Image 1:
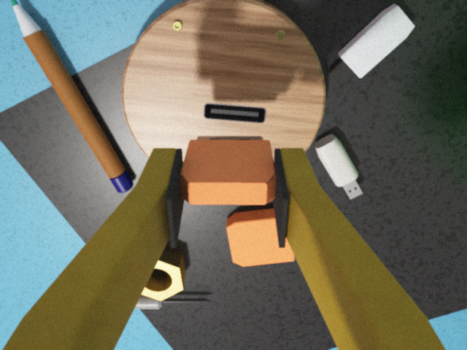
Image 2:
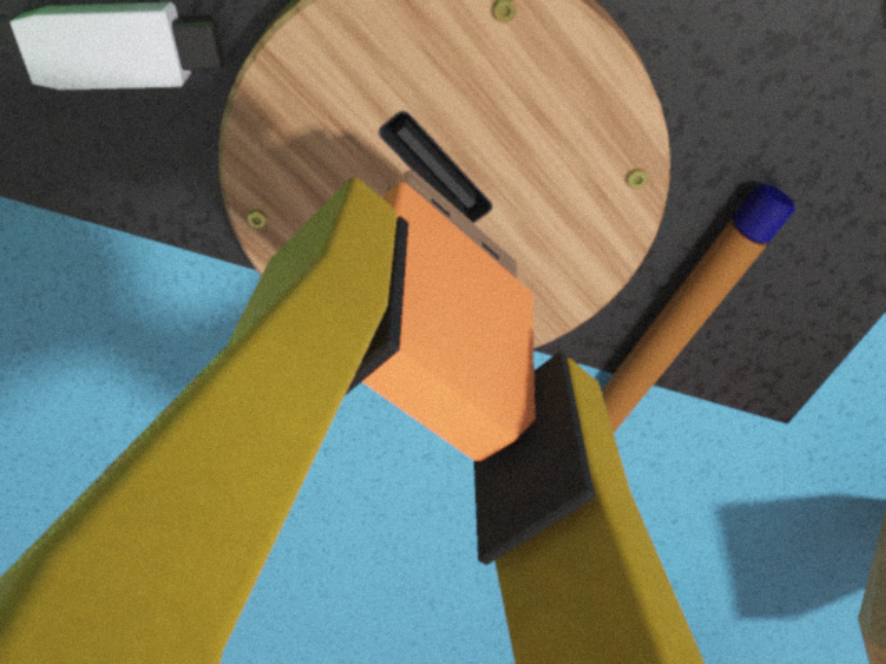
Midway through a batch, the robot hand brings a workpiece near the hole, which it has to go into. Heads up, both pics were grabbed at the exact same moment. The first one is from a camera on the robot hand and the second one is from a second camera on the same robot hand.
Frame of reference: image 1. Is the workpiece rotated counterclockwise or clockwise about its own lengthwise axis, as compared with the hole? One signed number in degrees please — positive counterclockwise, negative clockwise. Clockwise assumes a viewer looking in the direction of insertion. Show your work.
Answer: Across its tip, its midline runs from (197,143) to (263,143)
Matched to the hole, that would run from (197,140) to (263,146)
So it's rolled about 5° counterclockwise
Answer: 5
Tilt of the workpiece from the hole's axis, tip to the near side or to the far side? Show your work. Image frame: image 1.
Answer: Tip at (230,143)
30 mm back along its center line: (228,171)
If it were straight, that would be at (229,175)
The difference has a component of 4.0 px to the near side
At about 2.14 px/mm, that's 4.0 / 2.14 = 1.9 mm
Its tail end leans asin(1.9 / 30) = 4° that way, so its tip points to the far side
Answer: Far side
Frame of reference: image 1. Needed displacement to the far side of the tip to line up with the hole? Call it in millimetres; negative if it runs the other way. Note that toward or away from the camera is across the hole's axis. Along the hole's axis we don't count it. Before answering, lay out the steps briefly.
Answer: Image 1: tip at (230,143), hole at (234,113)
Image 2: tip at (453,227), hole at (437,170)
Let g be the gap along the axis, d the offset away from image 1's camera, and s the offset to the right in image 1
s ≈ -2.0 mm
In image 1 it looks 14.0 mm out along the axis: 0.37 g + 0.93 d + 0.01 s = 14.0
In image 2 it looks 11.0 mm out along the axis: 0.46 g - 0.67 d - 0.58 s = 11.0
Solving: g = 27.4 mm, d = 4.2 mm
Answer: -4.2
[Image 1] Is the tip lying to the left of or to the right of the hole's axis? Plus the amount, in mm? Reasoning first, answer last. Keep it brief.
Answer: Tip at (230,143), hole at (234,113)
Gap along the axis ≈ 27.4 mm
Pushed straight in, it lands at (230,120)
Its miss has a component of 3.9 px left
Scale that way ≈ 1.92 px/mm
Offset = 3.9 / 1.92 = 2.0 mm
Answer: Left, 2.0 mm
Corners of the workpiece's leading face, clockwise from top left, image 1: (196,135), (263,135), (263,151), (197,150)
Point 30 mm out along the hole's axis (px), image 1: (234,137)
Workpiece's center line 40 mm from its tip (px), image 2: (438,365)
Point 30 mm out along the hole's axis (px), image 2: (431,240)
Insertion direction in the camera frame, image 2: [0.03, -0.62, 0.78]
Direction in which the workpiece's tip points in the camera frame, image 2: [0.07, -0.66, 0.75]
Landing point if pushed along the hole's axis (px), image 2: (456,164)
